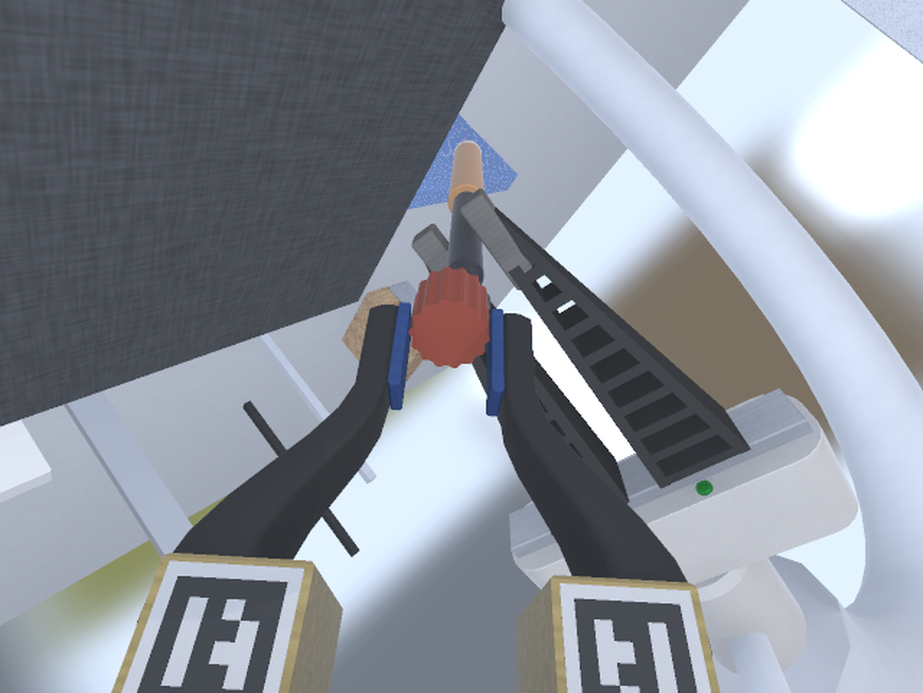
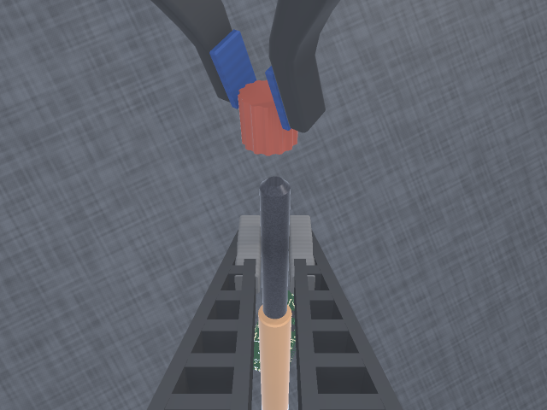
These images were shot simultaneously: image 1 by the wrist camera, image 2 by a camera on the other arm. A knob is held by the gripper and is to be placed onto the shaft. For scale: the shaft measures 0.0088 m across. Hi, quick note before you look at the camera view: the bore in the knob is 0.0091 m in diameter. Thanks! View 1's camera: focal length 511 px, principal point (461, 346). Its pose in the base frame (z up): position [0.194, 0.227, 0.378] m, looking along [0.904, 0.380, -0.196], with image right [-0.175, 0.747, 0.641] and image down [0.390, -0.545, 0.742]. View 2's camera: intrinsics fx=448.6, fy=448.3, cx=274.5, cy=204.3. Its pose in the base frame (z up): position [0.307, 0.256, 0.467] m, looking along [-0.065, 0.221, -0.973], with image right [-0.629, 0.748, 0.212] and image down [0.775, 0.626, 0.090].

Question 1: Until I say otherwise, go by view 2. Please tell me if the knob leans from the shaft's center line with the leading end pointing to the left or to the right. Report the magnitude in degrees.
1° right
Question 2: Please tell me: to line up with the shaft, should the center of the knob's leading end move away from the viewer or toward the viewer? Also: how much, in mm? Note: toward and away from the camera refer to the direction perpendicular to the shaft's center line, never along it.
2 mm toward
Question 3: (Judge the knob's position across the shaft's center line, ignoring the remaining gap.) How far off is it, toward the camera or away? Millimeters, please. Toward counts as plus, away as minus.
-2 mm
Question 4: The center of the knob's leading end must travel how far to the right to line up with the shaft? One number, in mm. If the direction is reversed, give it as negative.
1
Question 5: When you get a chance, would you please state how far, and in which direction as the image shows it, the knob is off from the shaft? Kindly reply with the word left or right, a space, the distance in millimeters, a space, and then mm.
left 1 mm
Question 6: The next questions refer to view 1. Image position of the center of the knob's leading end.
(451, 299)
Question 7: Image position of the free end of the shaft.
(464, 280)
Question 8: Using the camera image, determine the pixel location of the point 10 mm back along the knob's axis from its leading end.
(450, 325)
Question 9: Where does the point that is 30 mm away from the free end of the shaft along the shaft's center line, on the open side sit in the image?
(462, 351)
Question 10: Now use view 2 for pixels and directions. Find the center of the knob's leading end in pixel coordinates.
(269, 139)
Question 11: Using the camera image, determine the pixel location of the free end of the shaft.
(274, 181)
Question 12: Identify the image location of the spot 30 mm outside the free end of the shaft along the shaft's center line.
(274, 80)
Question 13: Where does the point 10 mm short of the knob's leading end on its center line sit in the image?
(268, 106)
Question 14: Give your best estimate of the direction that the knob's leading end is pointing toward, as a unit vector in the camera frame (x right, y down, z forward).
[0.03, 0.75, 0.66]
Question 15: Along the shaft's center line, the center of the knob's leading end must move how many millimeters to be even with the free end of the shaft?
12 mm
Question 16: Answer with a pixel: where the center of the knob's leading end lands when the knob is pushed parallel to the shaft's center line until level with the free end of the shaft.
(270, 176)
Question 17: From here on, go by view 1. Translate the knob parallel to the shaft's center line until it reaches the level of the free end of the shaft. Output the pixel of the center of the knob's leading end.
(453, 275)
